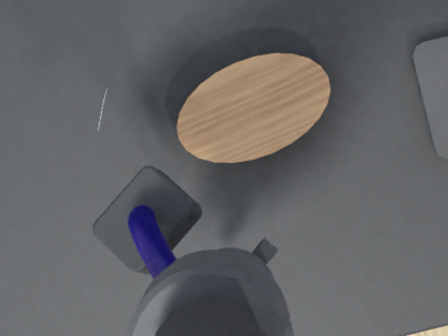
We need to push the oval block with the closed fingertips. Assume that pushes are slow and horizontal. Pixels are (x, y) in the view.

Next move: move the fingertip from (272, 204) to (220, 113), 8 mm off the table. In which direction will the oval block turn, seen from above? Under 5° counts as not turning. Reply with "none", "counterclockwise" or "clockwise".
clockwise
